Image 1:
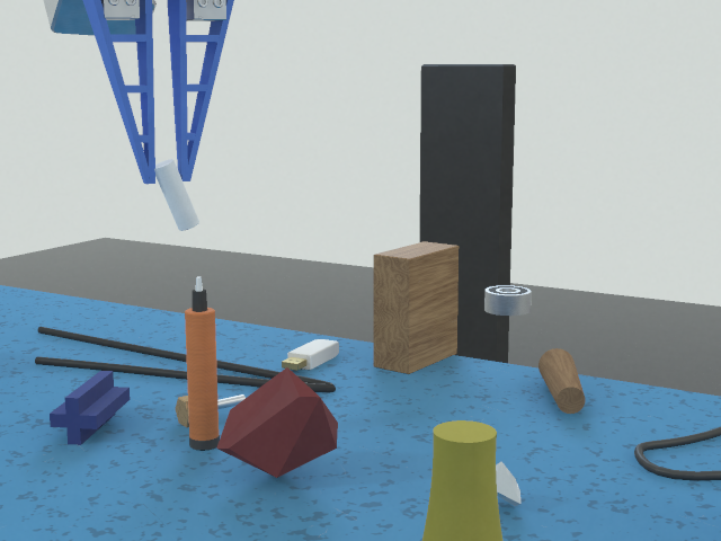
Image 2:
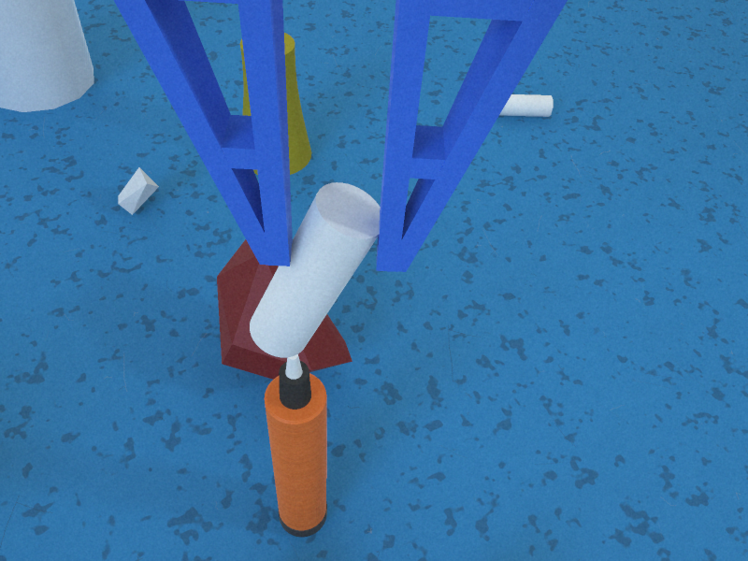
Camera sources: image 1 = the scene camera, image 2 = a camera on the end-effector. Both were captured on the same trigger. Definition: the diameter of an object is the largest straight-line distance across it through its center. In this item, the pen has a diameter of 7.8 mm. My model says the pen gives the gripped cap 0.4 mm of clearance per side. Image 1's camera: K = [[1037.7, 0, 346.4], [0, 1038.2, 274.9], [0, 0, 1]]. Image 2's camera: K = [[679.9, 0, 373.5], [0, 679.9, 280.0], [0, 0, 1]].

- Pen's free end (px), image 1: (198, 277)
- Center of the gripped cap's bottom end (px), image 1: (189, 226)
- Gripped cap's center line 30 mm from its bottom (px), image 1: (166, 172)
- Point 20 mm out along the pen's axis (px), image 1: (197, 238)
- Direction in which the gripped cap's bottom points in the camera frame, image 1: [0.32, 0.87, 0.37]
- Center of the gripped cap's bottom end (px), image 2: (278, 332)
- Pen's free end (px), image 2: (292, 355)
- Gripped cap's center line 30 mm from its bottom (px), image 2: (339, 229)
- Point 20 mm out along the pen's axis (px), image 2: (289, 299)
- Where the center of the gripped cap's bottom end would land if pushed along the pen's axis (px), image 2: (284, 400)
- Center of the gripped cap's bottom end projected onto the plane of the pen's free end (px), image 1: (191, 273)
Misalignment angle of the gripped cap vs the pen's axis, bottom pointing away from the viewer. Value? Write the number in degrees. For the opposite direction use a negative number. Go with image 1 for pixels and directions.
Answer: 8.1
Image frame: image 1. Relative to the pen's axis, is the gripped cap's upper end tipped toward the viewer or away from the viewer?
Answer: Toward
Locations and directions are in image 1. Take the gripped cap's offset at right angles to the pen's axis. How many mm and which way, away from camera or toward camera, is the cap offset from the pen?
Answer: 11.2 mm away from the camera.
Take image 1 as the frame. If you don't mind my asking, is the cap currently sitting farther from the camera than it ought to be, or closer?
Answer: farther
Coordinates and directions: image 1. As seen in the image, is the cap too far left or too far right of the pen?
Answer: Too far left
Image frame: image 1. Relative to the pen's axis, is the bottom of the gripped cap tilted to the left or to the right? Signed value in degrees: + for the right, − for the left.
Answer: 20.0
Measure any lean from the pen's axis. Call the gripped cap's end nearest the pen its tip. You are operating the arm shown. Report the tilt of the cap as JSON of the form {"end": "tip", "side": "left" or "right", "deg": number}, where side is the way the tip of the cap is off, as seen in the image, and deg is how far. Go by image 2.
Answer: {"end": "tip", "side": "left", "deg": 21.2}
